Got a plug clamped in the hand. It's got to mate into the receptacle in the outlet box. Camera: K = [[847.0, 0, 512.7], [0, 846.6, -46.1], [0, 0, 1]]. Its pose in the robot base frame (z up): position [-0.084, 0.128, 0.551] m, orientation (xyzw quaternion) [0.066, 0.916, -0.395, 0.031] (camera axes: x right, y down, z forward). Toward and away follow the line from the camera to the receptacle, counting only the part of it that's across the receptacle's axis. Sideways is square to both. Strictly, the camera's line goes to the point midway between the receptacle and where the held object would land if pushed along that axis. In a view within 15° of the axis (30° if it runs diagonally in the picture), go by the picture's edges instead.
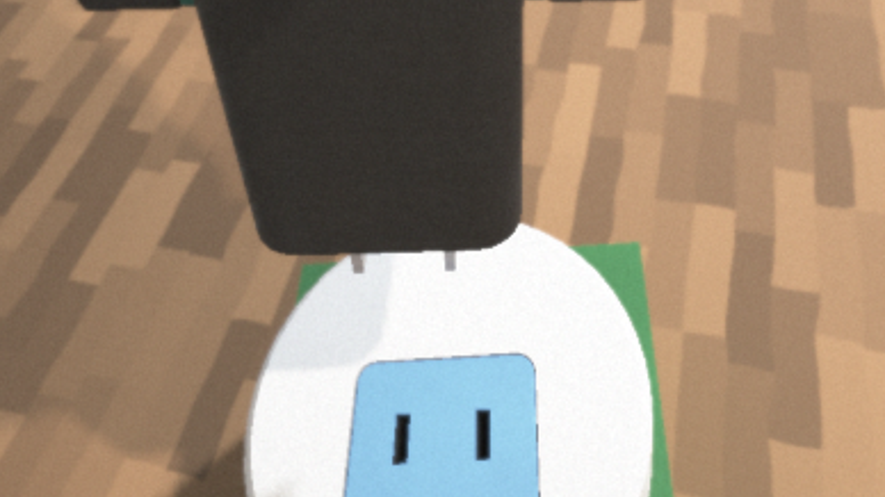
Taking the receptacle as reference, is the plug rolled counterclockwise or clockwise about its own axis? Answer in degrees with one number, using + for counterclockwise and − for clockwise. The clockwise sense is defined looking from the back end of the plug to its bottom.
1
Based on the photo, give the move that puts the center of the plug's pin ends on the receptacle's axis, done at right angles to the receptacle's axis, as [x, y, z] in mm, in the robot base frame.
[0.4, 14.6, 0.0]
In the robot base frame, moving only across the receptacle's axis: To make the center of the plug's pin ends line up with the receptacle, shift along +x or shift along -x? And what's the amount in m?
0.0004 m +x
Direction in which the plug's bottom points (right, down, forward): [0.00, 0.82, 0.57]
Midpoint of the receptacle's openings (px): (442, 436)
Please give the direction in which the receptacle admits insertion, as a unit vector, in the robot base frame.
[0.00, 0.00, -1.00]
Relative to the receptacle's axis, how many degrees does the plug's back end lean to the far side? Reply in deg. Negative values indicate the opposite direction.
5
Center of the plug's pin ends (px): (406, 254)
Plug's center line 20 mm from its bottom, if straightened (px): (375, 178)
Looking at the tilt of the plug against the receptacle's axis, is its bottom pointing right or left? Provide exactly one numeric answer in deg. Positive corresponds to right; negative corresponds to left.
-10
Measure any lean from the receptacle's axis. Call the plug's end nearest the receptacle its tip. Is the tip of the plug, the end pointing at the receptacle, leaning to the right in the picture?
No
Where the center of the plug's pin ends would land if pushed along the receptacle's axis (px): (441, 340)
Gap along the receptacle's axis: 0.0301 m
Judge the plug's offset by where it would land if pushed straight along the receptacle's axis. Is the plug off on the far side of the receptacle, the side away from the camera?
Yes
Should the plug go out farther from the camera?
No
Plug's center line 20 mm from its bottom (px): (395, 158)
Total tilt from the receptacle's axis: 11 degrees
